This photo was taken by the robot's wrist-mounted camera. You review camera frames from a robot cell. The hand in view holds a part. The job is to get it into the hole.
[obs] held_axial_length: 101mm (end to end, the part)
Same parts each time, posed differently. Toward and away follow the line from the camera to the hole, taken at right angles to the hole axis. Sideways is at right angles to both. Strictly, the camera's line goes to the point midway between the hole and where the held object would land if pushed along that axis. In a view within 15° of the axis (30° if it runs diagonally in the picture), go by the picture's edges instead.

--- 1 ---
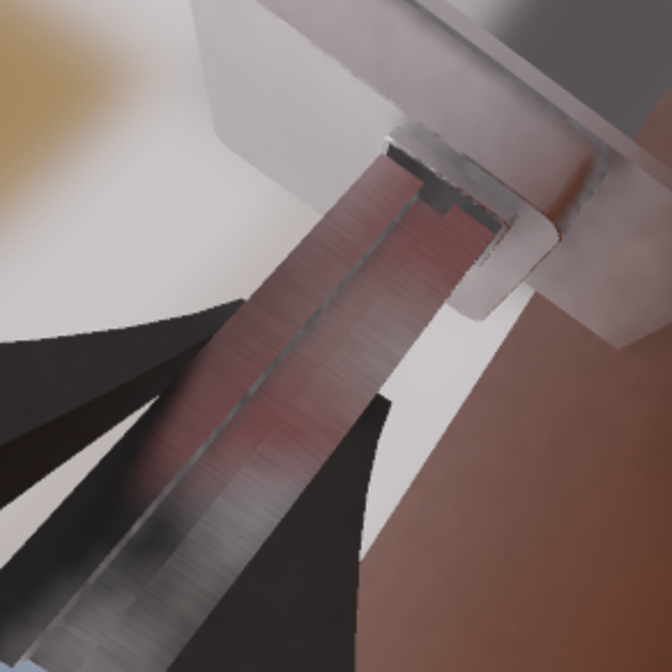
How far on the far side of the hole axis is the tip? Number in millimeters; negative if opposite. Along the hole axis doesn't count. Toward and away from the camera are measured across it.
0.0
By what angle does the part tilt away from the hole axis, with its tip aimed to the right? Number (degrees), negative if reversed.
0
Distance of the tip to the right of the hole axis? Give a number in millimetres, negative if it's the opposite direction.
0.0
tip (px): (428, 217)
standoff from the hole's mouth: 2.8 mm

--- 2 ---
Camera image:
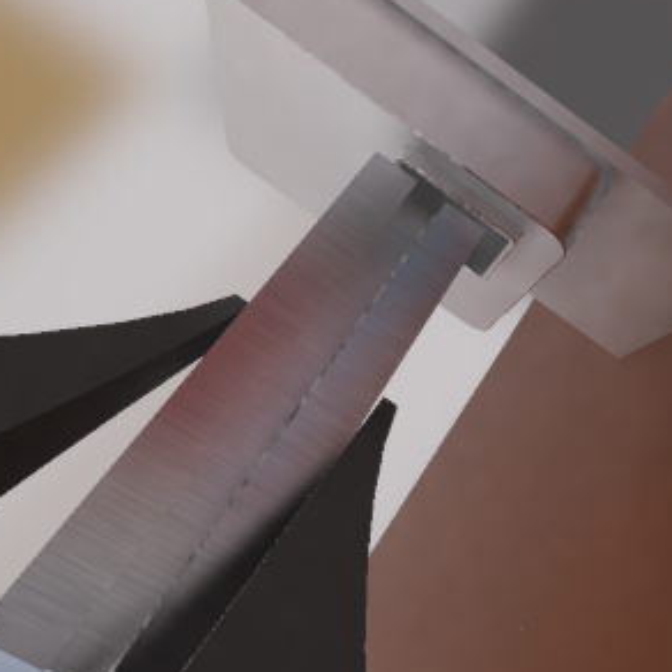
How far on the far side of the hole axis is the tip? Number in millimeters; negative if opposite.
-0.1
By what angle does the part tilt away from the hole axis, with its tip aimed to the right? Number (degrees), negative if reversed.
-3
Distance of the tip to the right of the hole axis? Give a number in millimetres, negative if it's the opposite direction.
-7.5
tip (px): (409, 216)
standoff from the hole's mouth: 4.0 mm

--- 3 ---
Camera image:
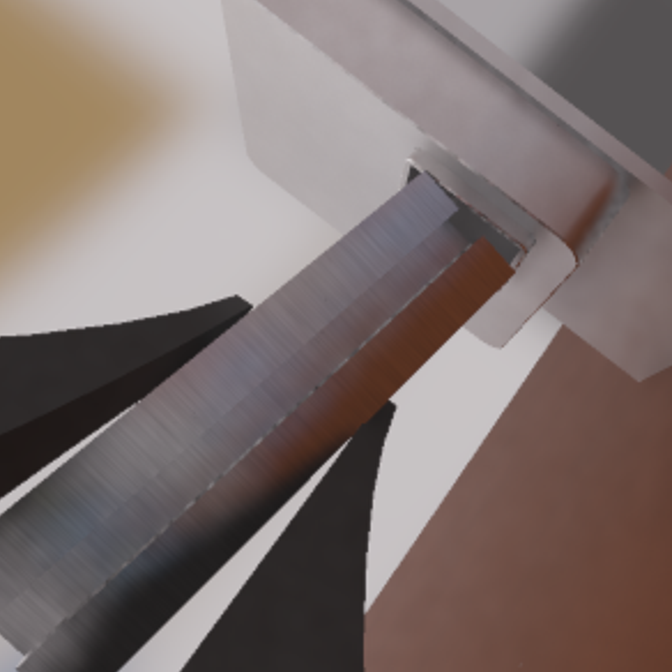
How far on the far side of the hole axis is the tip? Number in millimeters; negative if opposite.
0.2
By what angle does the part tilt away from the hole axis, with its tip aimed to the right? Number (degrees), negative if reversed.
6
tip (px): (450, 237)
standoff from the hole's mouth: 1.8 mm

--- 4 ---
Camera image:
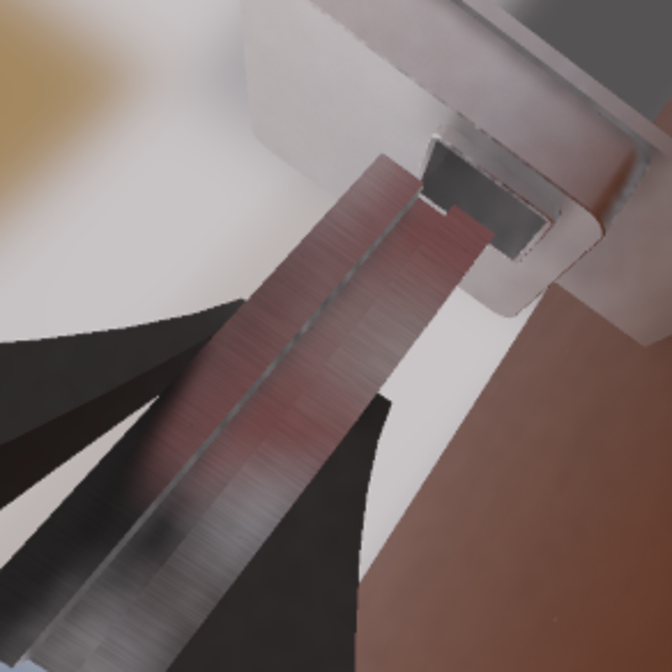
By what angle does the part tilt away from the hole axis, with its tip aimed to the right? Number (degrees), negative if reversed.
0
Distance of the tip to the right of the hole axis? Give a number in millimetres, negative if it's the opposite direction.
-7.3
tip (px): (428, 217)
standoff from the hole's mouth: 9.4 mm

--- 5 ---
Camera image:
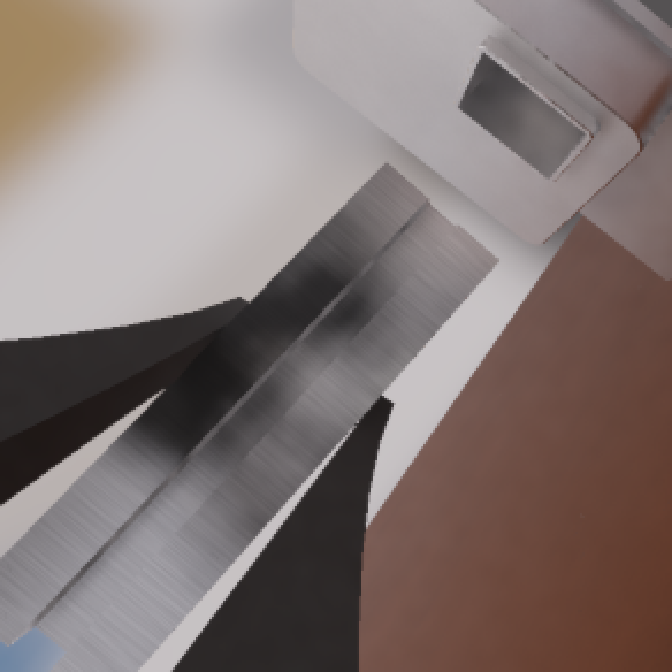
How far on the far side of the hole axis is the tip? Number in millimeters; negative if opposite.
-5.7
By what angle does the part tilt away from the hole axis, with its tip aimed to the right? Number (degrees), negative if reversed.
2
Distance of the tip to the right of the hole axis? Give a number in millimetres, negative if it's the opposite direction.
1.9
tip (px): (444, 219)
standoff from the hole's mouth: 34.0 mm

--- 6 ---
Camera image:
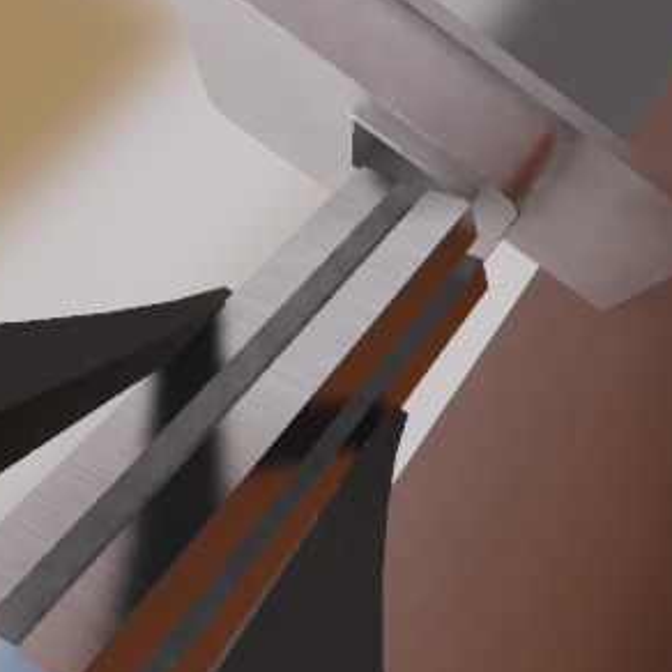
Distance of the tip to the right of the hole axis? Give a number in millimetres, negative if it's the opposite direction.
11.6
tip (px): (427, 228)
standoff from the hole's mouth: 6.4 mm

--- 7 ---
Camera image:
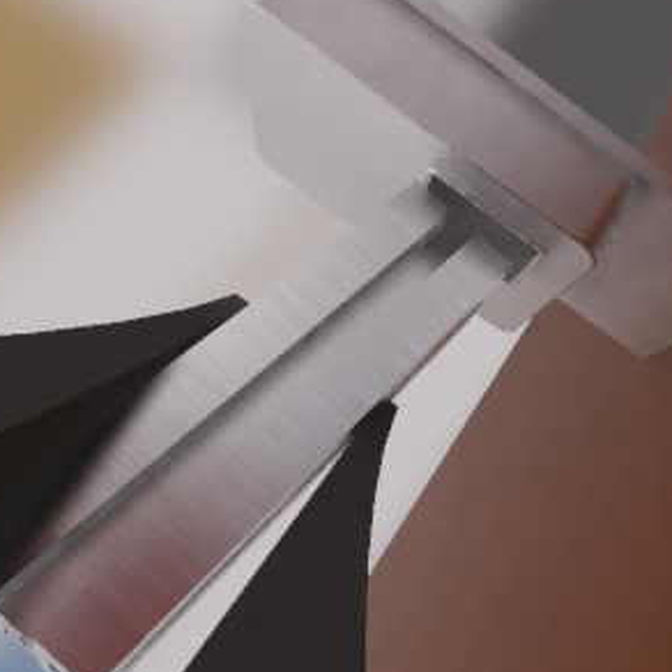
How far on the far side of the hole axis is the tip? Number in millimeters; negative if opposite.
3.7
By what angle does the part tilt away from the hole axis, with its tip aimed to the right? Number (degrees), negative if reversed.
9
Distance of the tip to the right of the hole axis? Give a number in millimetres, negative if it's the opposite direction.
-2.6
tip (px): (444, 254)
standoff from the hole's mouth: 7.6 mm

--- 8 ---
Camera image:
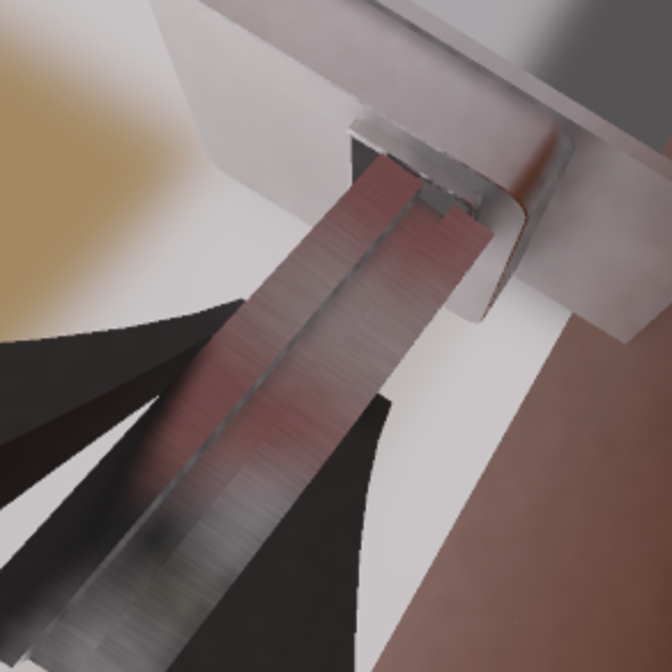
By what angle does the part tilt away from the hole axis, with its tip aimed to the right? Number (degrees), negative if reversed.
2
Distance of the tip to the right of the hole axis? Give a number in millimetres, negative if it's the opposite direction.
6.3
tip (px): (428, 217)
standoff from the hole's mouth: 1.3 mm
